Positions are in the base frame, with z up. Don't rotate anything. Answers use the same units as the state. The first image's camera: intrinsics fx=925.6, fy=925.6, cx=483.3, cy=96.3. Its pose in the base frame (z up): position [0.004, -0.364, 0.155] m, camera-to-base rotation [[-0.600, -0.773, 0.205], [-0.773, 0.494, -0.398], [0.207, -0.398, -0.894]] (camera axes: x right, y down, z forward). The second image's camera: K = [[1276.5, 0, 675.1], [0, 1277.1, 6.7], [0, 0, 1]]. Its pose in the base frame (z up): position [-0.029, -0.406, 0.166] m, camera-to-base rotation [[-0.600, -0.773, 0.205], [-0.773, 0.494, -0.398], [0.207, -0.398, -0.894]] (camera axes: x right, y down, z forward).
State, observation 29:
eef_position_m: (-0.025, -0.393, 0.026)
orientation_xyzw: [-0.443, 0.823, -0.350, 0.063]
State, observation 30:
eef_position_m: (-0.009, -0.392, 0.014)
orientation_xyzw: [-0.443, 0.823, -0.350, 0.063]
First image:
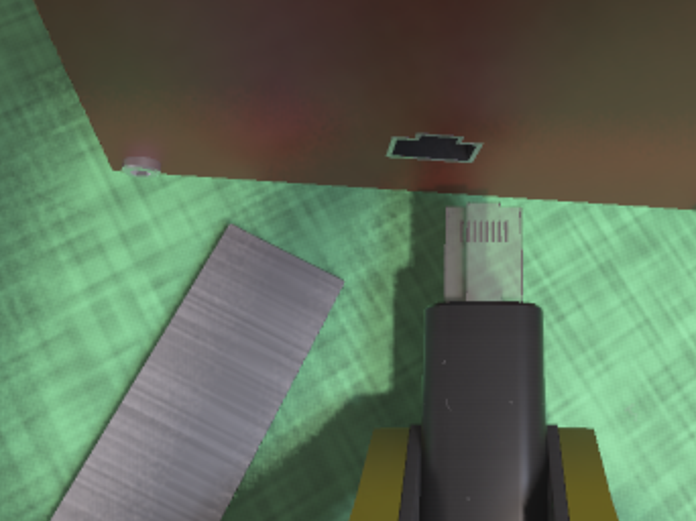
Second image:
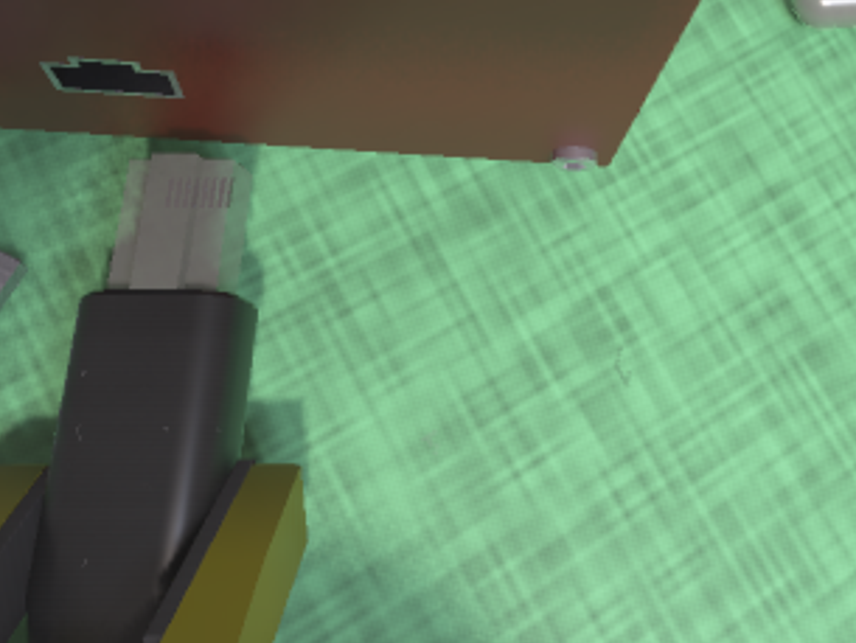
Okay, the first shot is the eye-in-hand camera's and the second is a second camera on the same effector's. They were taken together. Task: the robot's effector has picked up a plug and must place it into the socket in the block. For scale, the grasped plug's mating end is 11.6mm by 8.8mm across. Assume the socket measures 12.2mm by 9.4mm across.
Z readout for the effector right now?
0.014
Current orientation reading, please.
[-0.443, 0.823, -0.350, 0.063]
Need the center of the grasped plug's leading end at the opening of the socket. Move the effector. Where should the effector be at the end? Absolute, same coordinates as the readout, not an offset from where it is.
(0.003, -0.390, 0.019)
